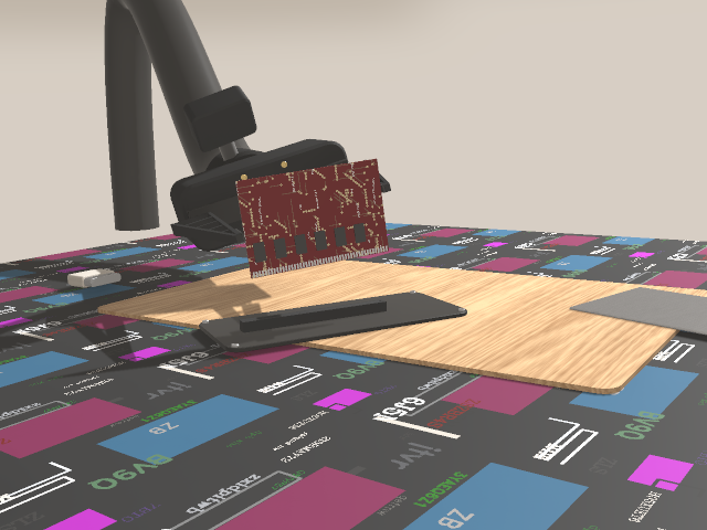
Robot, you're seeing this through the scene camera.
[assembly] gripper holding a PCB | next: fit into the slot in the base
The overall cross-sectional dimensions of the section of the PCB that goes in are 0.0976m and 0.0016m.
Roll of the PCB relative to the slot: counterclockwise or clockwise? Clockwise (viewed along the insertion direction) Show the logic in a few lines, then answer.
Across its leading end, its midline runs from (255, 277) to (385, 251)
Matched to the slot, that would run from (256, 278) to (382, 250)
So it's rolled about 6° clockwise
=> clockwise

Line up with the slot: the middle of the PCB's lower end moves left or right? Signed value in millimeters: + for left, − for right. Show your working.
Leading end at (321, 264), slot at (315, 310)
Gap along the axis ≈ 31.0 mm
Pushed straight in, it lands at (323, 309)
Its miss has a component of 8.7 px right
Scale that way ≈ 1.48 px/mm
Offset = 8.7 / 1.48 = 5.9 mm
=> +5.9

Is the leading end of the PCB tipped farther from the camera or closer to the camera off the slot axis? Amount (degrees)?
farther, 1°

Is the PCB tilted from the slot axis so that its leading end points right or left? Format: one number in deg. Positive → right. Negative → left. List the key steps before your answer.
Leading end at (321, 264)
50 mm back along its center line: (311, 190)
If it were straight, that would be at (318, 190)
The difference has a component of 7.5 px left
At about 1.51 px/mm, that's 7.5 / 1.51 = 5.0 mm
Its rear end leans asin(5.0 / 50) = 6° that way, so its leading end points right
=> +6

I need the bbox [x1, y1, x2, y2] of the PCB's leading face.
[254, 251, 385, 278]

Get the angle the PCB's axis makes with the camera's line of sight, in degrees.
79°

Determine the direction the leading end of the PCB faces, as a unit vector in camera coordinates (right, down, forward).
[0.14, 0.97, 0.18]
